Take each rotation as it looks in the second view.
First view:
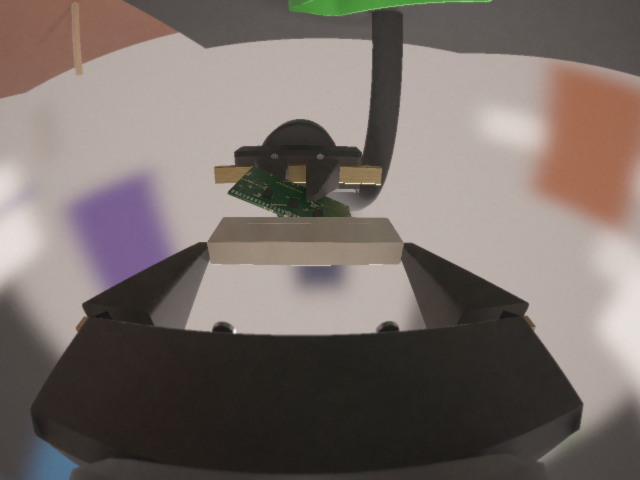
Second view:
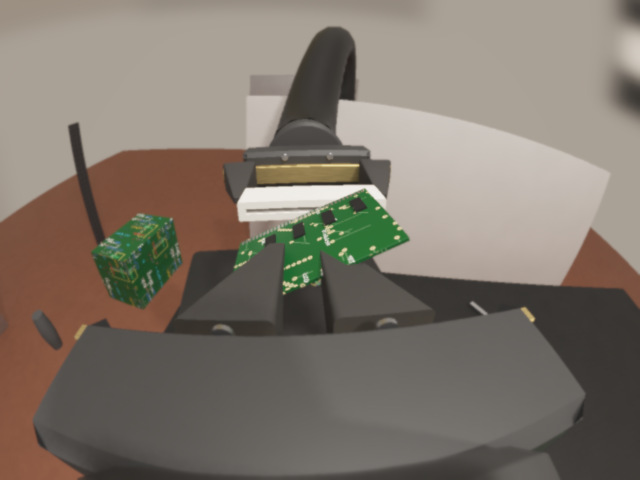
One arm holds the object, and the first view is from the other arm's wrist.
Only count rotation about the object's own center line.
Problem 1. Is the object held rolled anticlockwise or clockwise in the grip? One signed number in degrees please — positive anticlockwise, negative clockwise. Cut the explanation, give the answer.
22.8

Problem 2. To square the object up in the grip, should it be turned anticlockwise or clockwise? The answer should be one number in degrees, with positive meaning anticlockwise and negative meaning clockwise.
-22.8
